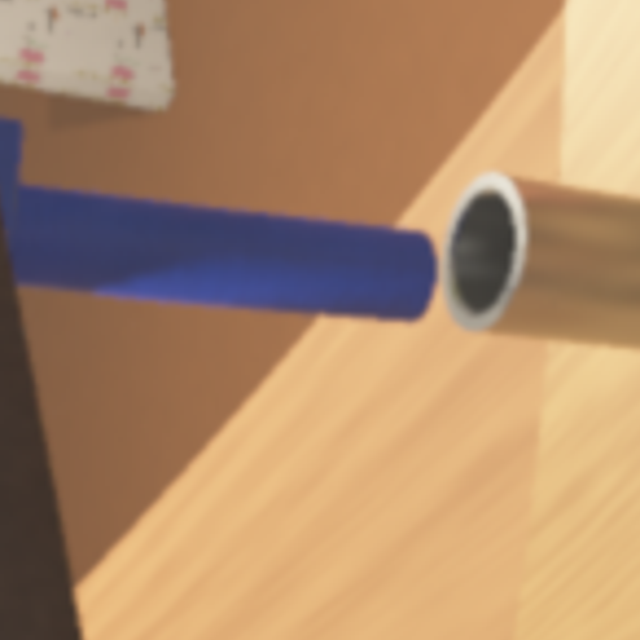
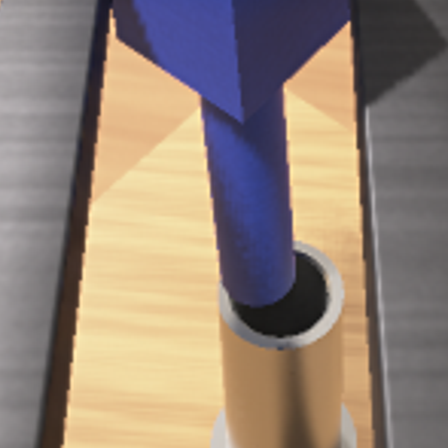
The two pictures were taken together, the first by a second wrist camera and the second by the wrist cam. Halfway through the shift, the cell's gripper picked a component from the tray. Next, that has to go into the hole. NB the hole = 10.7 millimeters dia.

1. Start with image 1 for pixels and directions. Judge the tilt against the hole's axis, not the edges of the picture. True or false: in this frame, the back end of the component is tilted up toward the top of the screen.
False
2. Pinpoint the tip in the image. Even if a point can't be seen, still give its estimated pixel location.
(415, 276)
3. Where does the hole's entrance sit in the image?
(481, 252)
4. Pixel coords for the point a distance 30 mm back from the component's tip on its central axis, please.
(92, 243)
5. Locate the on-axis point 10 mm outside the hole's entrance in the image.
(385, 238)
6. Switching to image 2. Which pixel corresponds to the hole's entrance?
(280, 292)
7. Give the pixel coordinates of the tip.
(258, 272)
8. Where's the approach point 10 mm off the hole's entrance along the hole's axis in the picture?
(279, 237)
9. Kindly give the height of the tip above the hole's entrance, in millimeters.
6 mm
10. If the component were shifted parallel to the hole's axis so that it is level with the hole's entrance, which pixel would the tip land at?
(259, 306)
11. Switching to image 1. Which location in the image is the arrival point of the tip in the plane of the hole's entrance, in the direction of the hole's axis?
(474, 284)
